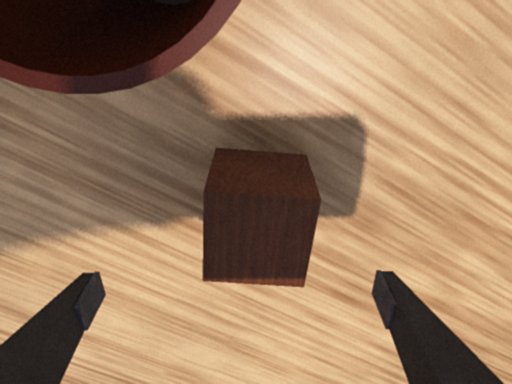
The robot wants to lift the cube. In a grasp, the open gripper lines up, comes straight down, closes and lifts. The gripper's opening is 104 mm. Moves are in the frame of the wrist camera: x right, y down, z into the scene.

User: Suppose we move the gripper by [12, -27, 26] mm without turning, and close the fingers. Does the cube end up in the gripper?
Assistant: Yes

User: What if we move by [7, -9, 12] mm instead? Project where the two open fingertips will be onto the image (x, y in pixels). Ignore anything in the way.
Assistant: [133, 254] and [381, 253]

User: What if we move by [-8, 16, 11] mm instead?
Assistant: [96, 314] and [345, 313]

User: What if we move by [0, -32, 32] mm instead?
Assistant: [132, 198] and [350, 197]

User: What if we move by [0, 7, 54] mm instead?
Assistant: [147, 268] and [339, 267]
